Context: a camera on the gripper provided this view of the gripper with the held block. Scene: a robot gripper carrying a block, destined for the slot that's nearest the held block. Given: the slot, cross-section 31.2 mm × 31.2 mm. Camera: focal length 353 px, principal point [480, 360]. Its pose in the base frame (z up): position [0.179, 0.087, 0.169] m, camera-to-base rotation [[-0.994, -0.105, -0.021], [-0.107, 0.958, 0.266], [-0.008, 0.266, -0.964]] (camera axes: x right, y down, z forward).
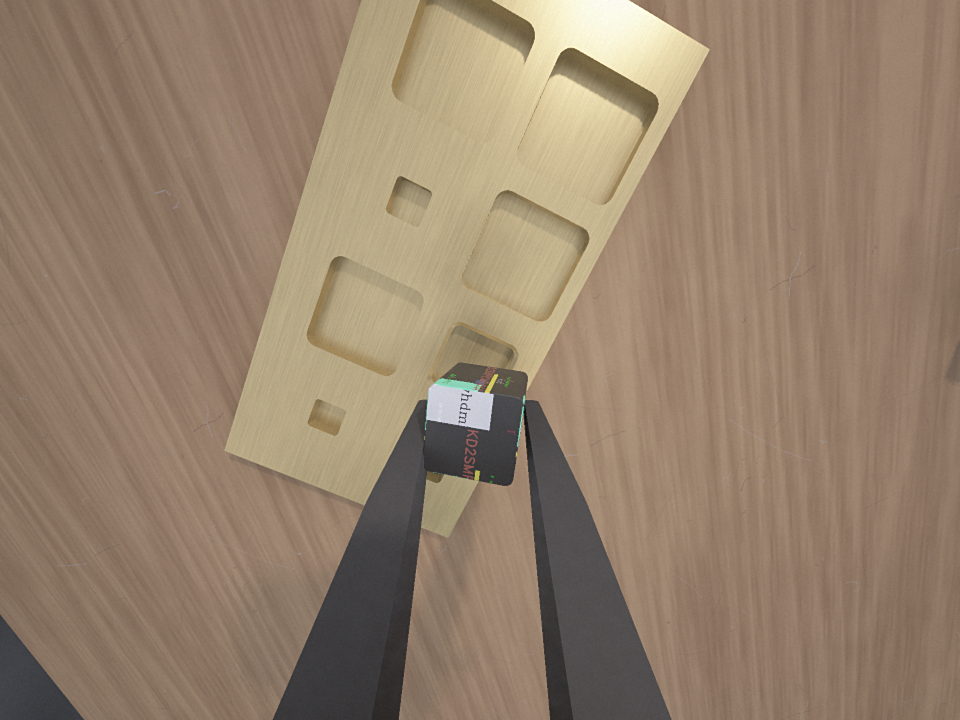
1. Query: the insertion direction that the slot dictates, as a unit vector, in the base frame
[0.00, 0.00, -1.00]

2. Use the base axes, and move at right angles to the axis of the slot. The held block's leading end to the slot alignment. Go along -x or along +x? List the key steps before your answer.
Move right ≈ -6.8 mm, along [-1.00, -0.08, 0.00]
Move farther from the camera ≈ -5.5 mm, along [-0.08, 1.00, 0.00]
x: -6.8 × -1.0 + -5.5 × -0.08 = 7.2 mm
Answer: +x

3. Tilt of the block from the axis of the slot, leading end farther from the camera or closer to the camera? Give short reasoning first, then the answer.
Leading end at [487, 402]
30 mm back along its center line: [472, 431]
If it were straight, that would be at [488, 438]
The difference has a component of 5.9 px closer to the camera
At about 2.91 px/mm, that's 5.9 / 2.91 = 2.0 mm
Its back end leans asin(2.0 / 30) = 4° that way, so its leading end points farther from the camera
Answer: Farther

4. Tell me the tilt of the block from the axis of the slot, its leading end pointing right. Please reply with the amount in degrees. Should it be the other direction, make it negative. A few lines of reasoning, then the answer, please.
Leading end at [487, 402]
30 mm back along its center line: [472, 431]
If it were straight, that would be at [488, 438]
The difference has a component of 15.8 px left
At about 3.21 px/mm, that's 15.8 / 3.21 = 4.9 mm
Its back end leans asin(4.9 / 30) = 9° that way, so its leading end points right
Answer: 9

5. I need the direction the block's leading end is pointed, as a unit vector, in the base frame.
[-0.17, 0.05, -0.98]

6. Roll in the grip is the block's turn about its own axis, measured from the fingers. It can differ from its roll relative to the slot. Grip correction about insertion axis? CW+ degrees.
-6°

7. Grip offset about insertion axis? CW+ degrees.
+6°

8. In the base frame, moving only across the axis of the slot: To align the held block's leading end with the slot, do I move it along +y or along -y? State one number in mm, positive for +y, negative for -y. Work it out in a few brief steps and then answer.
Move right ≈ -6.8 mm, along [-1.00, -0.08, 0.00]
Move farther from the camera ≈ -5.5 mm, along [-0.08, 1.00, 0.00]
y: -6.8 × -0.08 + -5.5 × 1.0 = -5.0 mm
Answer: -5.0

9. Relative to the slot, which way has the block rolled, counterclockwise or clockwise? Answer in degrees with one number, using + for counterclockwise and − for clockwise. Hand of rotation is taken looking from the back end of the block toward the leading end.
19

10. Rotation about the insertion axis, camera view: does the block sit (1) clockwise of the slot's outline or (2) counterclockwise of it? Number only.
2

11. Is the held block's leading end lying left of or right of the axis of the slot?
Right

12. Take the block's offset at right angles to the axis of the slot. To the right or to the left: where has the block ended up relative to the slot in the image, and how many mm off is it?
To the right, 6.8 mm

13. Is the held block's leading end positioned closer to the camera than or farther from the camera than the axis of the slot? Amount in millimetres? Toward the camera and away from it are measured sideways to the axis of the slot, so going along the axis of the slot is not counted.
Farther, 5.5 mm

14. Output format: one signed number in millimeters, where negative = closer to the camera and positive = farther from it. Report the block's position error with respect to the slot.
5.5

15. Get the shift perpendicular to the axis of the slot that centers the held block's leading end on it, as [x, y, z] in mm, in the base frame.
[7.2, -4.9, 0.0]

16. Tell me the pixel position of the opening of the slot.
[472, 367]

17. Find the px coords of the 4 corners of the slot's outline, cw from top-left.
[455, 323], [517, 351], [488, 408], [428, 382]

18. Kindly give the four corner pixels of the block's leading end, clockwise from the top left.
[455, 361], [529, 372], [518, 442], [448, 430]

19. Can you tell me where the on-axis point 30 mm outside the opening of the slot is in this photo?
[470, 389]

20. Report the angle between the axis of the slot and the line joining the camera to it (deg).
17 deg

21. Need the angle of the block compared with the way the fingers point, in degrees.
30 deg

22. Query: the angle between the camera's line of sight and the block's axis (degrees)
20 deg

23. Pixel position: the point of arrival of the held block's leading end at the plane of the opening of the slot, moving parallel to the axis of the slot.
[486, 378]
